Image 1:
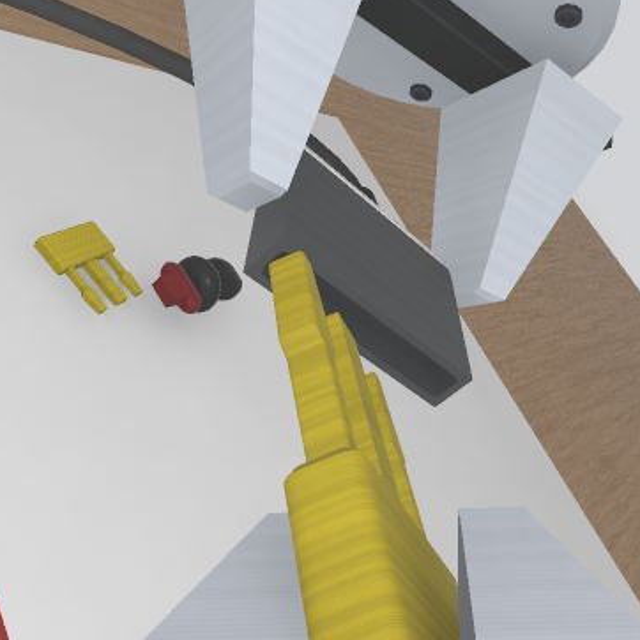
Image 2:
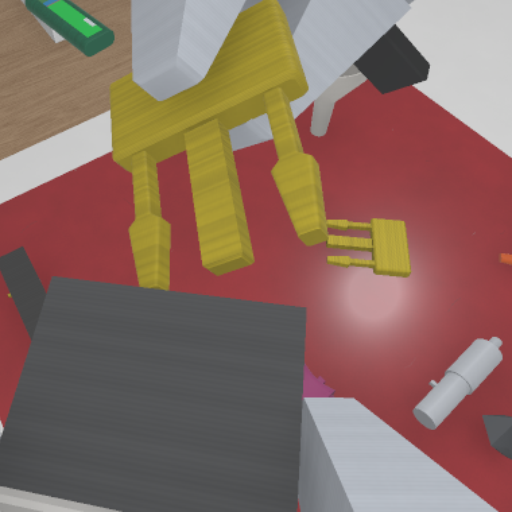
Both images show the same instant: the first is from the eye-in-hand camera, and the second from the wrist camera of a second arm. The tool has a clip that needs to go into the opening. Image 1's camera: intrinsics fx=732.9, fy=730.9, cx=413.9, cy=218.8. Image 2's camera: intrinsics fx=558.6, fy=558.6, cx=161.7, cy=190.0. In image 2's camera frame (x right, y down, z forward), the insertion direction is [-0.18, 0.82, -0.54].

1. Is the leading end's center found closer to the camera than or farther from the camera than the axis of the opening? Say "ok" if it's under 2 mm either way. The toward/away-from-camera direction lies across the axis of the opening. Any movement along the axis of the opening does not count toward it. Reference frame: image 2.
ok
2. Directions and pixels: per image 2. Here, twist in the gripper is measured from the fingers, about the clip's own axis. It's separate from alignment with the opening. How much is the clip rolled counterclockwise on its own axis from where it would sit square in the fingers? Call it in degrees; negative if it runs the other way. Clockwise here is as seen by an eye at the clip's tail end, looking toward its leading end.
+15
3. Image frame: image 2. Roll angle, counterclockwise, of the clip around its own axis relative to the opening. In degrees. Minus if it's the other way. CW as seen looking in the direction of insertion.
-26
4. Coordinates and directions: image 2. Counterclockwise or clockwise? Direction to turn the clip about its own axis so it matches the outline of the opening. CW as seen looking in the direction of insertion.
counterclockwise
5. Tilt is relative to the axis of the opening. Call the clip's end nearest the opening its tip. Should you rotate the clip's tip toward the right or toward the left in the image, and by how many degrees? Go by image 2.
Toward the left, 15°
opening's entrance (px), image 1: (365, 329)
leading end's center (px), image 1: (330, 330)
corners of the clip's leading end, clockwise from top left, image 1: (267, 264), (302, 249), (381, 382), (353, 394)
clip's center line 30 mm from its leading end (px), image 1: (390, 563)
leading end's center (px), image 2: (229, 266)
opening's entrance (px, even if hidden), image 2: (176, 301)
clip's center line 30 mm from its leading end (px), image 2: (203, 115)
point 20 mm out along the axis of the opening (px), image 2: (196, 189)
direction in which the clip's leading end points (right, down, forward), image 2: [0.09, 0.83, -0.56]
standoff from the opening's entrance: 6 mm
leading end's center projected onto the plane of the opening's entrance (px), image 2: (223, 306)
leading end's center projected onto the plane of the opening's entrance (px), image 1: (331, 299)
